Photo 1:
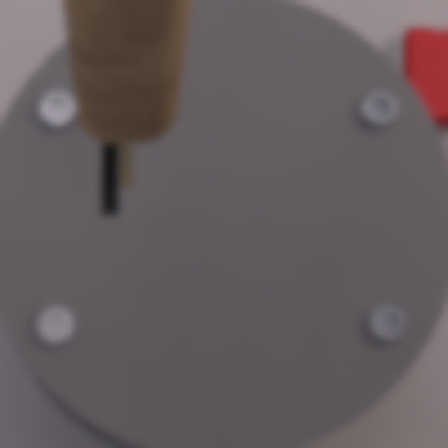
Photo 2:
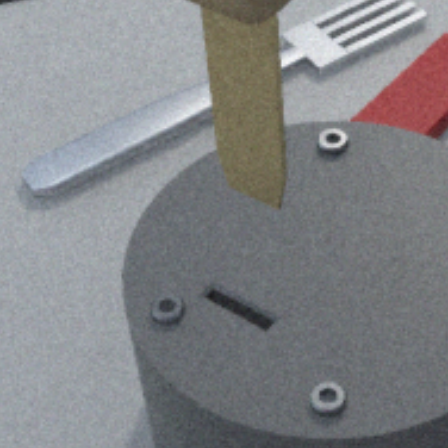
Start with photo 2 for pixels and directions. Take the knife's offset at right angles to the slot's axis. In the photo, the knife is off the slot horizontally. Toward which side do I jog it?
The left side
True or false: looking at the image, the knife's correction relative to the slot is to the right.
False
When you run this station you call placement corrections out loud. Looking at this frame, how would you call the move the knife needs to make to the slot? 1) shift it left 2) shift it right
1
